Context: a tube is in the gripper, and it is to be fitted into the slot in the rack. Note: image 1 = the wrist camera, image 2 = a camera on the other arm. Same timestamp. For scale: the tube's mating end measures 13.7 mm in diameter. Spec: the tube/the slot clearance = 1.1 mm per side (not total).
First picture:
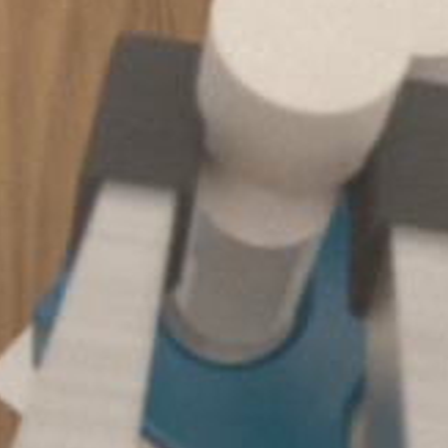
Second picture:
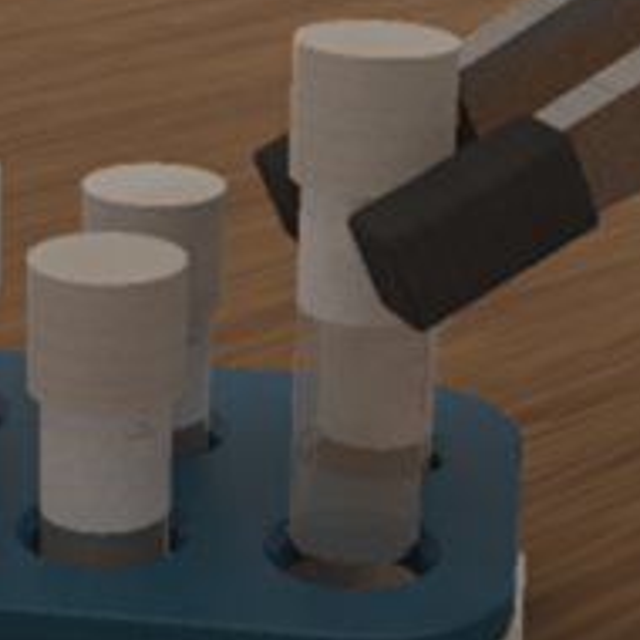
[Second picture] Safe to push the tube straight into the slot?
Yes. It's lined up and straight, so slide it straight in.
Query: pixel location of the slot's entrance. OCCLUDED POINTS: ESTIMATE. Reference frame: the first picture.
(231, 288)
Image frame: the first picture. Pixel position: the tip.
(236, 289)
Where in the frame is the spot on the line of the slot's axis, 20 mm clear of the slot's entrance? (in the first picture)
(253, 209)
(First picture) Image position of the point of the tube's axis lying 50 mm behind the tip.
(305, 51)
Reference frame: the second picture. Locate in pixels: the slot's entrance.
(352, 547)
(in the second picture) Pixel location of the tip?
(352, 539)
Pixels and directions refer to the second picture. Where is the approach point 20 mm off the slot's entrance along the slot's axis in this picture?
(360, 371)
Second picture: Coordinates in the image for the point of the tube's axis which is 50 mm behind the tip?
(375, 81)
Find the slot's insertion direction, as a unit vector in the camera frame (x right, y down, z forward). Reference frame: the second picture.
[-0.04, 0.95, 0.29]
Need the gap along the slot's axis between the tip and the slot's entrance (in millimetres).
0.6 mm
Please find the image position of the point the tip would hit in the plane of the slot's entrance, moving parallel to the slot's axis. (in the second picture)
(352, 544)
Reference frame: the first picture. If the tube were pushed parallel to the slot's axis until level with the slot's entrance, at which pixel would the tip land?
(235, 291)
